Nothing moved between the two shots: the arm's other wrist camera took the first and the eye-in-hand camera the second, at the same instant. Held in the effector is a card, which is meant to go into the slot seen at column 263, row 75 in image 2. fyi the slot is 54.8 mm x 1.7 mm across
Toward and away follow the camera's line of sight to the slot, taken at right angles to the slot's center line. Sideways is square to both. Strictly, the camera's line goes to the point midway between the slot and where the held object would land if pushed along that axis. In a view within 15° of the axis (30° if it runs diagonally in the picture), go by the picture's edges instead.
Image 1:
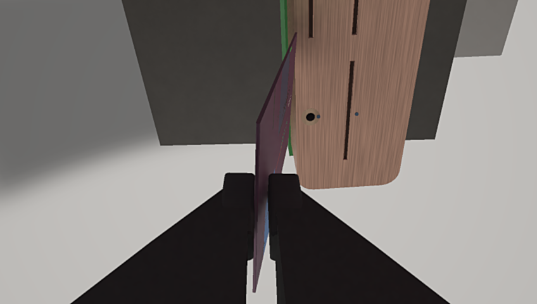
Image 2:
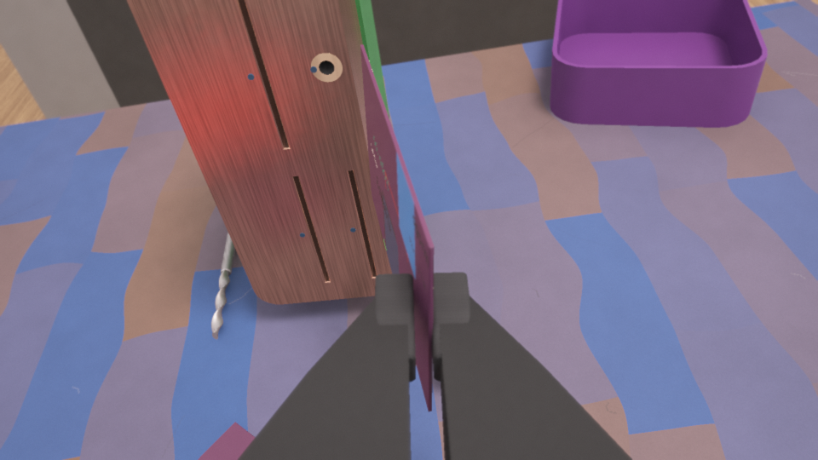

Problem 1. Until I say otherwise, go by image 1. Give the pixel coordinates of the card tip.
x=291, y=92
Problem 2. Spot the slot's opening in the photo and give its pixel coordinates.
x=348, y=114
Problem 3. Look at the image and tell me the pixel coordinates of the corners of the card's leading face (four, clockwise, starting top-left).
x=294, y=35, x=297, y=35, x=288, y=140, x=286, y=139
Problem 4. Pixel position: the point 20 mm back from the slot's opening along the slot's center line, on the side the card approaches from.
x=359, y=132
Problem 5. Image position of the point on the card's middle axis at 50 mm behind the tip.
x=276, y=147
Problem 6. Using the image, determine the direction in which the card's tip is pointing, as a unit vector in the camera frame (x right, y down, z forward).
[0.16, -0.51, 0.85]
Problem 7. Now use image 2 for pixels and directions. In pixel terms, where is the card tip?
x=367, y=126
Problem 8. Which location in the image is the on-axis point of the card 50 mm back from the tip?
x=398, y=229
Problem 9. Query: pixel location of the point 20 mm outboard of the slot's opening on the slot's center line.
x=252, y=109
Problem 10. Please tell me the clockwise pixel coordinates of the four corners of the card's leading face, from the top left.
x=360, y=49, x=363, y=48, x=373, y=190, x=371, y=191
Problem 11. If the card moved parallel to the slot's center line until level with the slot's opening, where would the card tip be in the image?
x=368, y=112
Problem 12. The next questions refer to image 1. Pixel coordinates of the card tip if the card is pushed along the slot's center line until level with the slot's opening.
x=289, y=86
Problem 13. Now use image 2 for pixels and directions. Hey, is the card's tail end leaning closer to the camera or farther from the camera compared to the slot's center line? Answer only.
Closer
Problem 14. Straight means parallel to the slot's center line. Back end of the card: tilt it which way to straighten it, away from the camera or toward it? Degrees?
Away from the camera, 4°
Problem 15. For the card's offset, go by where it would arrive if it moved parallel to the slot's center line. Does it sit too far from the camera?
Yes.
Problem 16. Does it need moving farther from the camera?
No.
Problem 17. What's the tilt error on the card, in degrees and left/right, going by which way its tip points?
10° left
